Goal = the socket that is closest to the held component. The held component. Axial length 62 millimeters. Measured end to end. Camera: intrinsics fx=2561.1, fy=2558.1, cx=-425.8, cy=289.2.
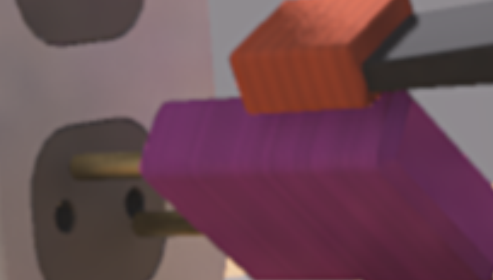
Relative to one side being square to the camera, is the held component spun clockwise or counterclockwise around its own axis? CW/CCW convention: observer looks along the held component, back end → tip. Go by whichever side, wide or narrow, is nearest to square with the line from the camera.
Clockwise
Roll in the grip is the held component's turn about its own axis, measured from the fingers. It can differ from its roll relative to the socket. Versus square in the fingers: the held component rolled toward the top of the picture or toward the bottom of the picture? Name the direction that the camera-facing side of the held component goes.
Down
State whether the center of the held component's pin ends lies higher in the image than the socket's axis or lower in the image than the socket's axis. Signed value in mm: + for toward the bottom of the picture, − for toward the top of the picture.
-2.2
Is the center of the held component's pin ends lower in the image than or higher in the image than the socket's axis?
Higher
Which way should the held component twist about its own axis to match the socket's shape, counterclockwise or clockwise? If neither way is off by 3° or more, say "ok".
Counterclockwise
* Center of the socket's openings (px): (101, 210)
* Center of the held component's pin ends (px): (107, 196)
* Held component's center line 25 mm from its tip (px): (239, 192)
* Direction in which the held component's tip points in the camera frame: [-0.67, 0.00, 0.74]
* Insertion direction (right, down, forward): [-0.67, 0.00, 0.74]
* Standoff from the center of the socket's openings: 1.5 mm
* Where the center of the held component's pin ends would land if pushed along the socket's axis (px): (99, 196)
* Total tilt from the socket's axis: 0°
